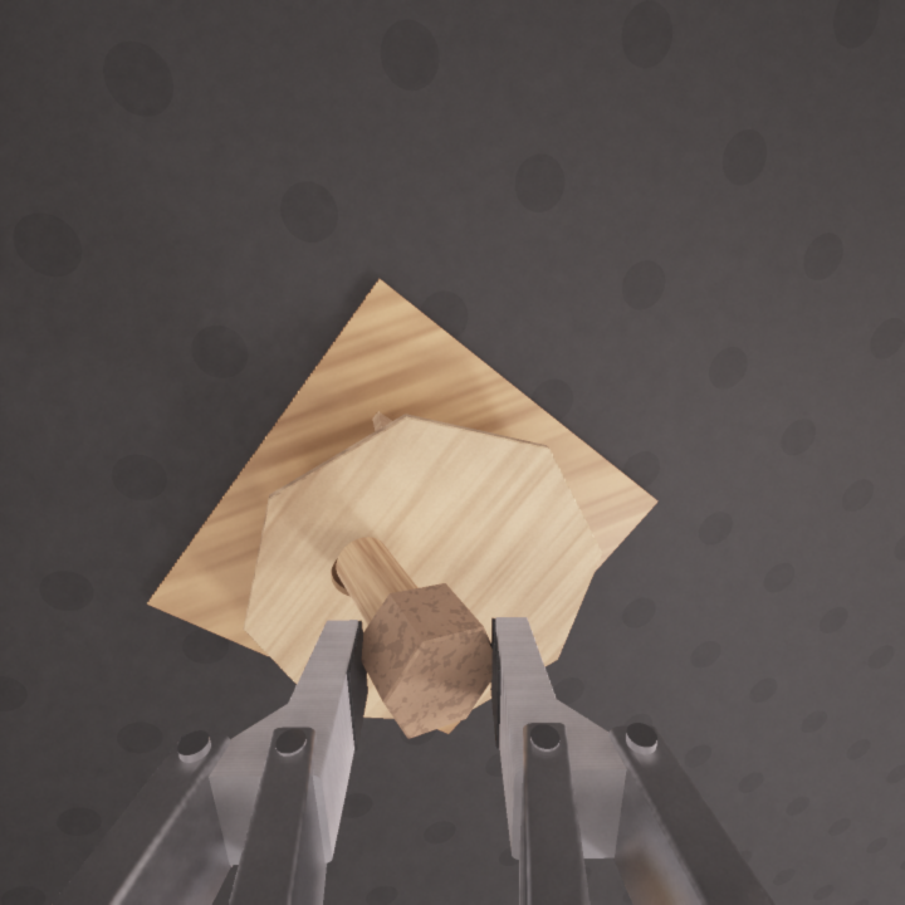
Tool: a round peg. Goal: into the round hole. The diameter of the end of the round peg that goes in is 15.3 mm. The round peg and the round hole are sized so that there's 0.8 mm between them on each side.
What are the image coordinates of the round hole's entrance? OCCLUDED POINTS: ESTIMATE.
(359, 573)
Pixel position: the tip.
(359, 557)
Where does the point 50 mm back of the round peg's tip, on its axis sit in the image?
(442, 677)
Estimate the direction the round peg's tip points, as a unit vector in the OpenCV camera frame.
[-0.49, -0.35, 0.80]
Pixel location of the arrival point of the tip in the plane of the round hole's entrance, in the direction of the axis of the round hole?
(359, 553)
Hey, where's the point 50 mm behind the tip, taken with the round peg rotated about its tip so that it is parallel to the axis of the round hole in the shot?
(368, 691)
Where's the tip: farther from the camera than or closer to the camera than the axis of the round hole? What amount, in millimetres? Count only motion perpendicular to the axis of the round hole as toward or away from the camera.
closer, 6.6 mm
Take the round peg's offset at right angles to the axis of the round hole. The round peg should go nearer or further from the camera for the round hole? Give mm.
Further, 6.6 mm.
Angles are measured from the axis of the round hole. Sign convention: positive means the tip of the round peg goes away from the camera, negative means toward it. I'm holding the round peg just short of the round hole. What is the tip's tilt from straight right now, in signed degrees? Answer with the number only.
-2
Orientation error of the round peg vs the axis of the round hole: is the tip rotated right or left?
left
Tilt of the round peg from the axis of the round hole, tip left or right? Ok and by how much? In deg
left, 18 degrees
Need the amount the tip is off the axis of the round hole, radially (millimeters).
6.6 mm
